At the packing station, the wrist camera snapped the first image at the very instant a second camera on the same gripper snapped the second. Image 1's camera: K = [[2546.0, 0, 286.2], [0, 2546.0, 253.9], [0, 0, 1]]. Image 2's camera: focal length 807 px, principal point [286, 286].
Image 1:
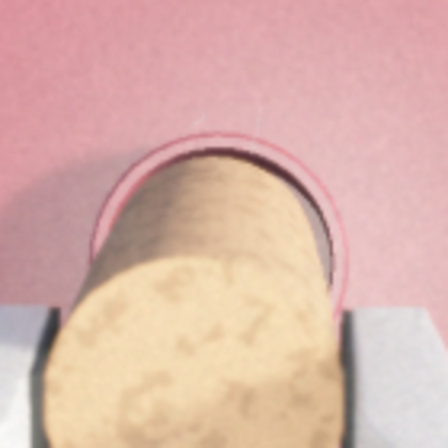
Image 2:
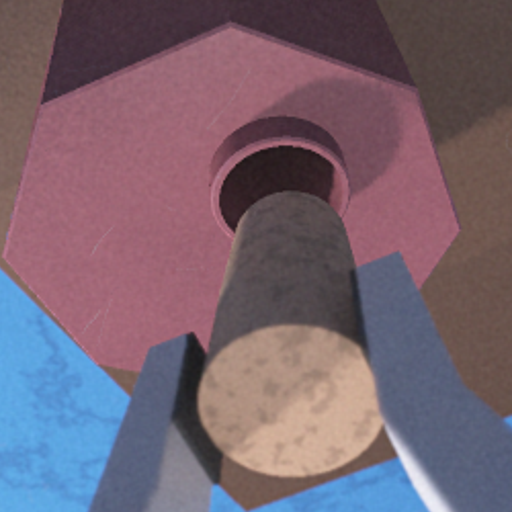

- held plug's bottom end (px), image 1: [212, 258]
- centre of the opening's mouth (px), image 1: [218, 262]
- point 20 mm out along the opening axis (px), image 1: [208, 260]
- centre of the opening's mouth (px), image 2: [281, 199]
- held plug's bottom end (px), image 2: [291, 244]
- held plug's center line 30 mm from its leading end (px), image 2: [292, 367]
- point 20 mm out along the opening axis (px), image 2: [298, 289]
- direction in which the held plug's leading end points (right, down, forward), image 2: [0.00, -0.49, 0.87]
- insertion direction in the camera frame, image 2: [-0.11, -0.67, 0.73]
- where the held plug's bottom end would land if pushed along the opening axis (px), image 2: [283, 200]
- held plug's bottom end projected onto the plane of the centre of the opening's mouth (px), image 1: [217, 259]

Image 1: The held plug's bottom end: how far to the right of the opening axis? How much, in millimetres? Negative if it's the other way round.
-0.1

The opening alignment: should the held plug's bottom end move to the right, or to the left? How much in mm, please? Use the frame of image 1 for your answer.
right, 0.1 mm

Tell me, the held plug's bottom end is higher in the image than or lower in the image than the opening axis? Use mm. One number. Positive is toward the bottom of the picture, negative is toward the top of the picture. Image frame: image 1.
-0.3

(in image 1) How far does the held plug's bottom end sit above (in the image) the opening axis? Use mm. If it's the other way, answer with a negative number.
0.3

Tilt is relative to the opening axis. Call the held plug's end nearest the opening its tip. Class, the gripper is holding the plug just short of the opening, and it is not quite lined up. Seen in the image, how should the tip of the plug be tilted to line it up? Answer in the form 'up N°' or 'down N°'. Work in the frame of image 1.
down 15°
